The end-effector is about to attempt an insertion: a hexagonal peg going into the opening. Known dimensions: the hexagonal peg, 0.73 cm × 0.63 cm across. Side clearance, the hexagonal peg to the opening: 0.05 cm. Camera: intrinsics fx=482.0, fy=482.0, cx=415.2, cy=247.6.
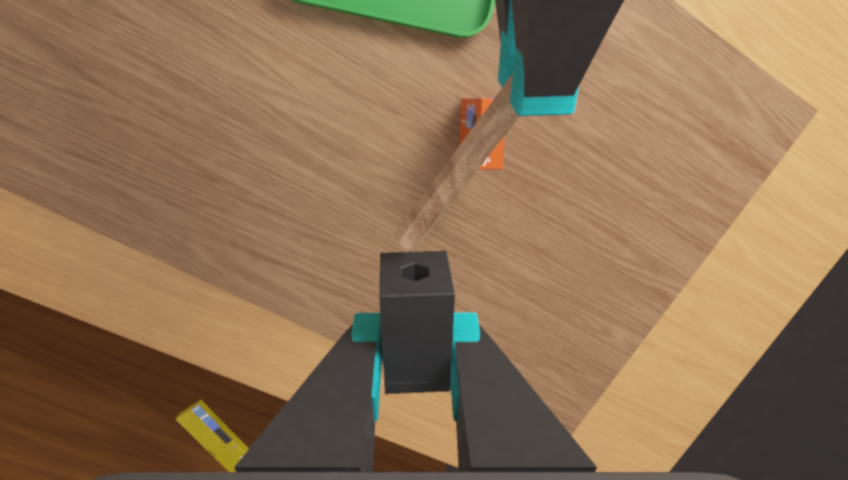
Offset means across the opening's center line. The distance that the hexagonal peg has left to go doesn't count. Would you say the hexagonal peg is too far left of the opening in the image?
Yes
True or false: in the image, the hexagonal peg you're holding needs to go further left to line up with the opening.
False
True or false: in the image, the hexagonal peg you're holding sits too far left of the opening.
True
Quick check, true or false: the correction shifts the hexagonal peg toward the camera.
True
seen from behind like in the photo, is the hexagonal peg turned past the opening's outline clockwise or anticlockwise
anticlockwise
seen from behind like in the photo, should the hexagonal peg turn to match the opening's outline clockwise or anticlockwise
clockwise
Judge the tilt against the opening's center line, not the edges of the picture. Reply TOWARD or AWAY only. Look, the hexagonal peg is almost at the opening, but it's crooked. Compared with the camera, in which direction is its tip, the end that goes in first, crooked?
AWAY
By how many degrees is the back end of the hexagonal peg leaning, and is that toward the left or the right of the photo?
32.9°, toward the right.
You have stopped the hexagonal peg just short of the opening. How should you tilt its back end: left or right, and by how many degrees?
Left, 32.9°
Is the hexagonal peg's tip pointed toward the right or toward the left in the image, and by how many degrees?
Toward the left, 32.9°
